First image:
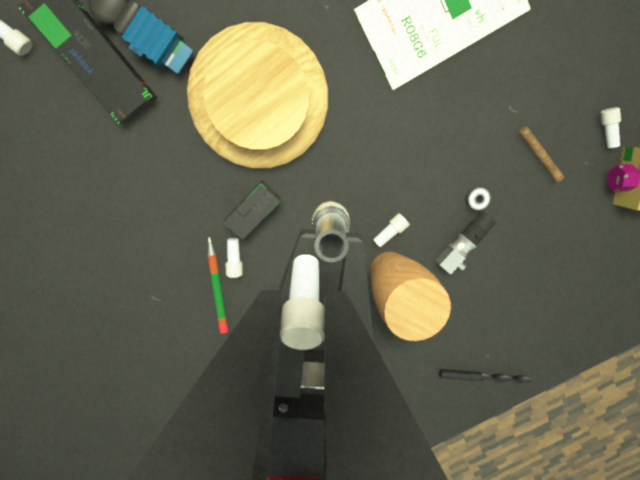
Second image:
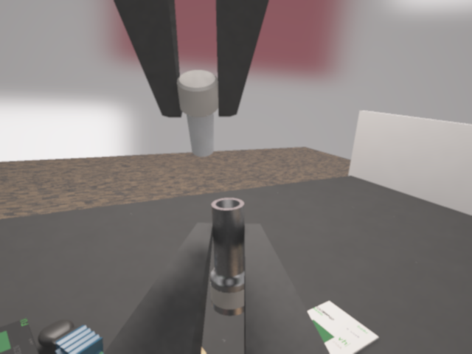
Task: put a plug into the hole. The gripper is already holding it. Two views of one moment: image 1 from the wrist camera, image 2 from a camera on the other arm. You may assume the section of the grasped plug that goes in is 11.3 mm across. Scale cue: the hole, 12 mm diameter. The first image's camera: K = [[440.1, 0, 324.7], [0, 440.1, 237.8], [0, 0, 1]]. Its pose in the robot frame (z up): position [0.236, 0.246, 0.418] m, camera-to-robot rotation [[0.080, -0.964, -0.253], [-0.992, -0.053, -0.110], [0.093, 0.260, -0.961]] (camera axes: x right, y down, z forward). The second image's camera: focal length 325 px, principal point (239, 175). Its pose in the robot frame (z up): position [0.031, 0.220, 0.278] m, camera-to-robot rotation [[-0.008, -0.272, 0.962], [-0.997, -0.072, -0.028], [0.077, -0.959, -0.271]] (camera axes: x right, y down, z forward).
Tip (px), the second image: (202, 149)
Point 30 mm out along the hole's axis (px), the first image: (332, 267)
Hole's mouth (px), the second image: (227, 203)
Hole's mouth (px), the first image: (331, 246)
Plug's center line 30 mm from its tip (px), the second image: (198, 91)
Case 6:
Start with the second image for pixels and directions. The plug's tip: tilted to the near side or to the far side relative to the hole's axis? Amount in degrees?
Far side, 28 degrees
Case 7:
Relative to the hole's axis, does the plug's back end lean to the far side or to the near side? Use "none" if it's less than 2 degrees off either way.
Near side
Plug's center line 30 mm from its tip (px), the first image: (302, 324)
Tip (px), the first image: (306, 263)
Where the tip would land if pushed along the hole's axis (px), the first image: (308, 244)
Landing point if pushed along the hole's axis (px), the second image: (205, 204)
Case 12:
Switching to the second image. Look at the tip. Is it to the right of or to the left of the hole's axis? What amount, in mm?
Left, 10.6 mm
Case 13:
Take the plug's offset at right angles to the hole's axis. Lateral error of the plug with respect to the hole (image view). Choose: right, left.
Left
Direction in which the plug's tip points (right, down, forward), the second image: [-0.02, 0.71, 0.71]
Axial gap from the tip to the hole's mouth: 27.3 mm
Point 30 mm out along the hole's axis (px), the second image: (225, 143)
